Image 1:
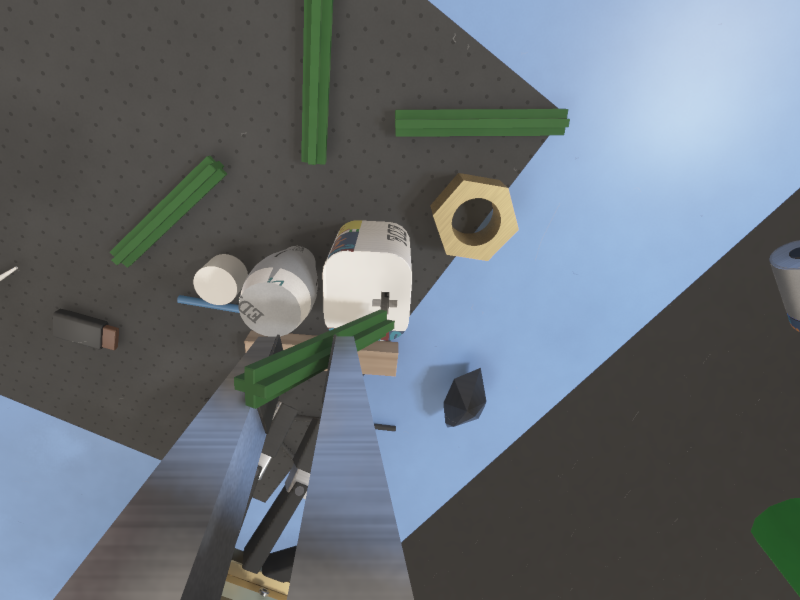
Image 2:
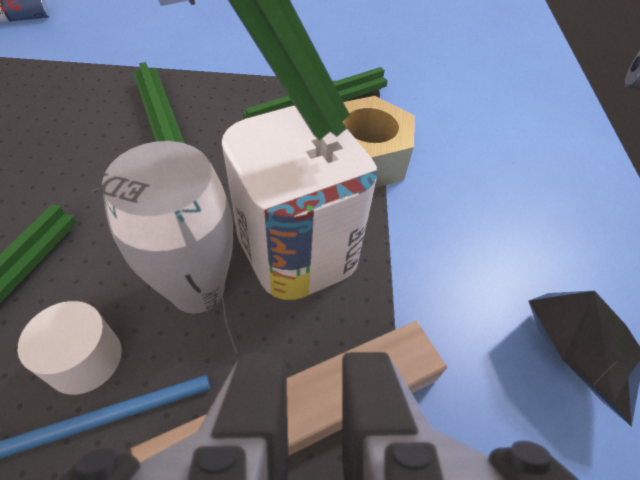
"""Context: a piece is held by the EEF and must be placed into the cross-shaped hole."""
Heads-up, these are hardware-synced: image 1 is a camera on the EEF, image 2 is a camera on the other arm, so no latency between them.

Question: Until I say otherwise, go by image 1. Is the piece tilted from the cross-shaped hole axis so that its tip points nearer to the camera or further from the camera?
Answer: Further

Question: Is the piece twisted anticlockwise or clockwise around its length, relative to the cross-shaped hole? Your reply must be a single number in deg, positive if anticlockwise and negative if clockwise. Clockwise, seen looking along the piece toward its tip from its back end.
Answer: 3

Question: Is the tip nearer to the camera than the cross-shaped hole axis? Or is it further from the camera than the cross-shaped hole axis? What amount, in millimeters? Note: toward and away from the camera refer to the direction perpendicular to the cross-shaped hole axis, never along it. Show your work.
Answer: Image 1: tip at (383, 322), cross-shaped hole at (384, 303)
Image 2: tip at (332, 126), cross-shaped hole at (324, 150)
Let g be the gap along the axis, d the offset away from image 1's camera, and s the offset to the right in image 1
s ≈ -0.1 mm
In image 1 it looks 8.8 mm out along the axis: 0.46 g + 0.89 d = 8.8
In image 2 it looks 7.0 mm out along the axis: 0.75 g - 0.57 d + 0.33 s = 7.0
Solving: g = 12.1 mm, d = 3.6 mm
Final answer: 3.6 mm further

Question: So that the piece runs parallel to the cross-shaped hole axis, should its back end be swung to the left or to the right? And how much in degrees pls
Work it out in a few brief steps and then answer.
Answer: Tip at (383, 322)
50 mm back along its center line: (318, 354)
If it were straight, that would be at (378, 394)
The difference has a component of 62.8 px to the left
At about 2.89 px/mm, that's 62.8 / 2.89 = 21.7 mm
Its back end leans asin(21.7 / 50) = 26° that way, so its tip points to the right
Final answer: 26 deg right
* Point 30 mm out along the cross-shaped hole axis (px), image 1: (382, 336)
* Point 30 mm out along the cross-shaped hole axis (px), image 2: (331, 64)
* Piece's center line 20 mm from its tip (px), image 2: (300, 71)
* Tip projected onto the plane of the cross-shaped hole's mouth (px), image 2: (329, 157)
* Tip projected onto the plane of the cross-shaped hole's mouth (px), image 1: (384, 309)
